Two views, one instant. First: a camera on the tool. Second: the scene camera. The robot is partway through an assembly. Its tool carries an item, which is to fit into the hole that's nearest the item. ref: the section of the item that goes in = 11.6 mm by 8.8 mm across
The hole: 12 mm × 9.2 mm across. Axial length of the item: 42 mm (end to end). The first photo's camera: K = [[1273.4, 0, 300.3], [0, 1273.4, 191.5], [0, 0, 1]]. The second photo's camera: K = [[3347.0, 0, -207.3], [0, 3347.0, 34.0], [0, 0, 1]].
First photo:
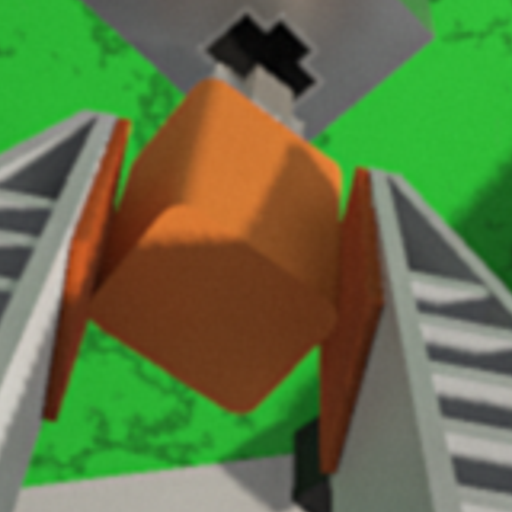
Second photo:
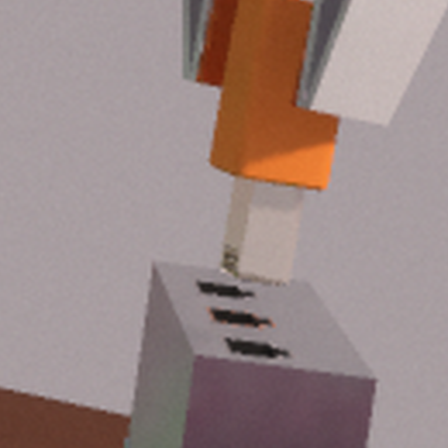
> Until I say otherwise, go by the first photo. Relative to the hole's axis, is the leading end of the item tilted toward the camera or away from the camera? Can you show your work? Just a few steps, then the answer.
If it were straight, the item would be seen about 27° from end-on
It's seen about 23° from end-on
Its tail end leans 27 - 23 = 4° toward the camera, so its leading end points away from the camera
Answer: Away
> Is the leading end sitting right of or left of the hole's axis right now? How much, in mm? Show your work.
Leading end at (245, 114), hole at (261, 65)
Gap along the axis ≈ 10.5 mm
Pushed straight in, it lands at (249, 74)
Its miss has a component of 10.5 px left
Scale that way ≈ 8.47 px/mm
Offset = 10.5 / 8.47 = 1.2 mm
Answer: 1.2 mm left
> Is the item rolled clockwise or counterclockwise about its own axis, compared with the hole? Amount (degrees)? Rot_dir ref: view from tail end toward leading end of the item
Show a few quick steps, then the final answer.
Across its leading end, its midline runs from (203, 83) to (286, 144)
Matched to the hole, that would run from (208, 78) to (281, 149)
So it's rolled about 8° counterclockwise
Answer: 8° counterclockwise
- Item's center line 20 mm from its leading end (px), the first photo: (232, 194)
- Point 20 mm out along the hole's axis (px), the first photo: (253, 145)
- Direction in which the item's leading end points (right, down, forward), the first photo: [0.03, -0.44, 0.90]
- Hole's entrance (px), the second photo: (250, 348)
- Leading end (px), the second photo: (249, 277)
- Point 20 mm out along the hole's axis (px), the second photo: (270, 216)
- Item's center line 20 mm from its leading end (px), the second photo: (272, 145)
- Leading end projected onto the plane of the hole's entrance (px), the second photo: (239, 346)
